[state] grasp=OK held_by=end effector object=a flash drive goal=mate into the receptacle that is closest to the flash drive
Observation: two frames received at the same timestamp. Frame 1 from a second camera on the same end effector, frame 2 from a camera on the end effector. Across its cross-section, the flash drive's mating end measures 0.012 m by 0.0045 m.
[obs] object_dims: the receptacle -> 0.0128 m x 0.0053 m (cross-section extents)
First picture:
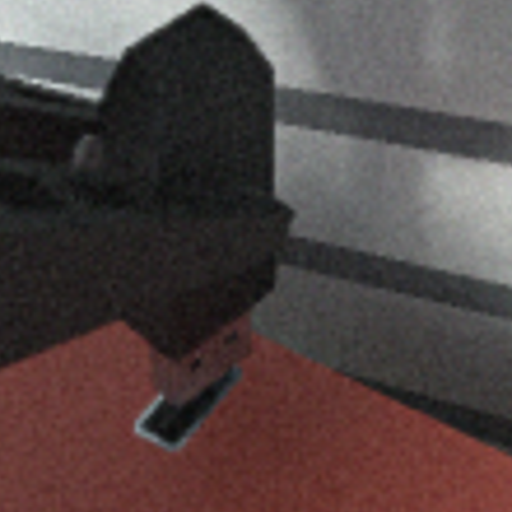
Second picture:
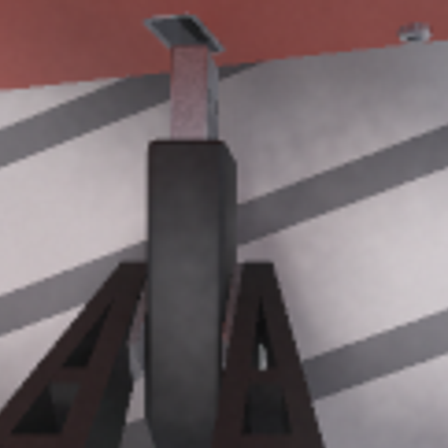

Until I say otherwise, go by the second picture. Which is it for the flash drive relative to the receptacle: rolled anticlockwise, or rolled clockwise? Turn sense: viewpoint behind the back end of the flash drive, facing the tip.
Clockwise
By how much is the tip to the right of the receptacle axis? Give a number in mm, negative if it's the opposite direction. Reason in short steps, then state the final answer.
Tip at (195, 57), receptacle at (185, 36)
Gap along the axis ≈ 1.8 mm
Pushed straight in, it lands at (195, 44)
Its miss has a component of 9.4 px to the right
Scale that way ≈ 7.99 px/mm
Offset = 9.4 / 7.99 = 1.2 mm
So: 1.2
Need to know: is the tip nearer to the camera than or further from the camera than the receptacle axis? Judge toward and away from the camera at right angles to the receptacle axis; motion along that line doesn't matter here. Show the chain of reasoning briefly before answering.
The second picture: tip at (195, 57), receptacle at (185, 36)
The first picture: tip at (202, 370), receptacle at (189, 399)
Let g be the gap along the axis, d the offset away from the second picture's camera, and s the offset to the right in the second picture
s ≈ 1.2 mm
In the second picture it looks 2.7 mm out along the axis: 0.94 g + 0.35 d = 2.7
In the first picture it looks 2.2 mm across the axis (right is positive): 0.9 d - 0.45 s = 2.2
Solving: g = 1.7 mm, d = 3.0 mm
So: Further
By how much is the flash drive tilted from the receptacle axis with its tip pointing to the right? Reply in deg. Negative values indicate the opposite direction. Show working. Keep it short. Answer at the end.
Tip at (195, 57)
30 mm back along its center line: (193, 292)
If it were straight, that would be at (204, 291)
The difference has a component of 11.2 px to the left
At about 8.07 px/mm, that's 11.2 / 8.07 = 1.4 mm
Its back end leans asin(1.4 / 30) = 3° that way, so its tip points to the right
So: 3
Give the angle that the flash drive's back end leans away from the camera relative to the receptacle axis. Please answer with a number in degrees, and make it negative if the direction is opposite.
4
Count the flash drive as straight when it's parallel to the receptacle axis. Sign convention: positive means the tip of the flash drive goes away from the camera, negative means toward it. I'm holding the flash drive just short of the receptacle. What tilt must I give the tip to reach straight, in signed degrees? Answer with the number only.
4
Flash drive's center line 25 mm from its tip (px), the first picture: (194, 225)
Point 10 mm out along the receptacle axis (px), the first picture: (178, 346)
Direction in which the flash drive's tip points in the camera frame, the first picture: [0.00, 0.70, 0.72]
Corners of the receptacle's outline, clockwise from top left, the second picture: (147, 20), (189, 15), (220, 50), (181, 54)
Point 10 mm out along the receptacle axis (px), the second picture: (188, 114)
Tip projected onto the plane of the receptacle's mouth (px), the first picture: (204, 380)
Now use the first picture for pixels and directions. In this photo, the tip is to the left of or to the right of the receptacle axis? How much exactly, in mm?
2.2 mm right
